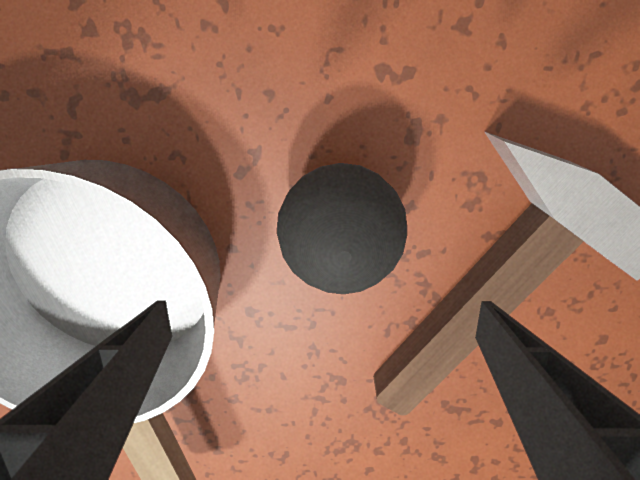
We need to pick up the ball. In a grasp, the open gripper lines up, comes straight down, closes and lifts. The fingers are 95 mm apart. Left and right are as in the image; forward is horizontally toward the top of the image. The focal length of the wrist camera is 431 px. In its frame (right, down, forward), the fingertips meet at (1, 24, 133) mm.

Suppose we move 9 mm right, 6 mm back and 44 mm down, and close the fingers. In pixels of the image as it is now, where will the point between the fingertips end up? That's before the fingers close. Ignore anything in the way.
(344, 270)

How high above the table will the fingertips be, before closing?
69 mm

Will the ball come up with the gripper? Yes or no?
No
